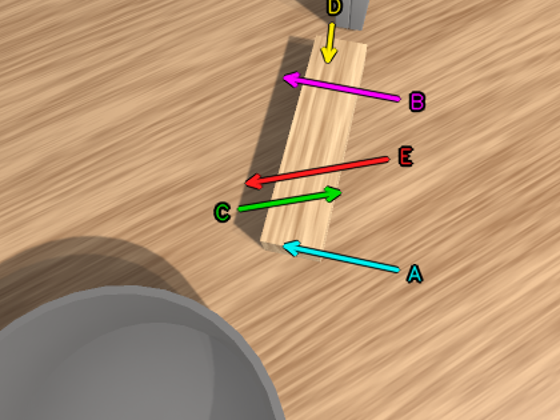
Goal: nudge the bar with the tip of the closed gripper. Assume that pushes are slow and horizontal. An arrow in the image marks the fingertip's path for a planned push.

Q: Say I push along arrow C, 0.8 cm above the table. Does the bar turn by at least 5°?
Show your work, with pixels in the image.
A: The push goes from (240, 209) to (338, 192).
In the image, it goes mostly right.
The center of mass is at (318, 142).
The push's line passes below the center of mass.
Pushing right, below the center of mass, turns it counterclockwise.
Answer: Yes
